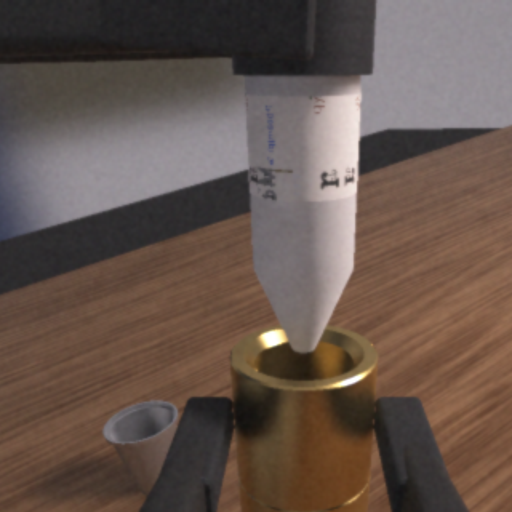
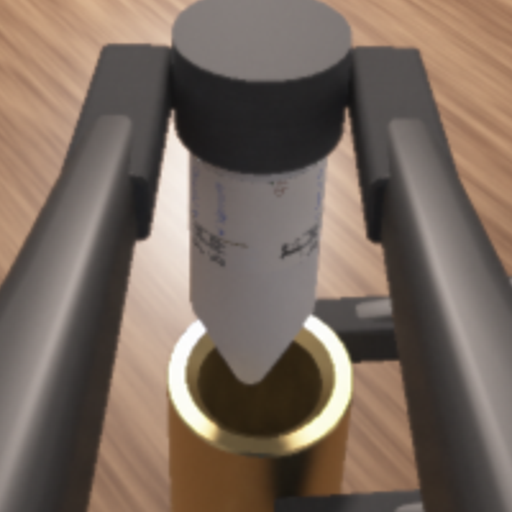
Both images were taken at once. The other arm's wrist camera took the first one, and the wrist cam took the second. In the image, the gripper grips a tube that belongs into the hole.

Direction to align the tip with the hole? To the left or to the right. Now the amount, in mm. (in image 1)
0.0 mm

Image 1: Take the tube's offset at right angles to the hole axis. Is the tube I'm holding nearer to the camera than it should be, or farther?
It's farther than it should be.

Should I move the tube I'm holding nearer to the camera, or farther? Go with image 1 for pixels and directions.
I should move it nearer.
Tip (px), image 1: (303, 347)
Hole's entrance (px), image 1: (303, 351)
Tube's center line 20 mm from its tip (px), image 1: (303, 245)
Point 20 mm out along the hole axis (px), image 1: (303, 248)
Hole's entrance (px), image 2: (260, 371)
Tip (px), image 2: (250, 371)
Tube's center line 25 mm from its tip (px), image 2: (254, 248)
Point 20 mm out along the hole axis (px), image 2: (264, 275)
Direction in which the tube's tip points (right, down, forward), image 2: [-0.03, 0.86, 0.50]
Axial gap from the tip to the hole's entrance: 0.2 mm
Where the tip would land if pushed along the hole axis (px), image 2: (249, 371)
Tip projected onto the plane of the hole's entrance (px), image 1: (303, 348)

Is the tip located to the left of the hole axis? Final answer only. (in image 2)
Yes
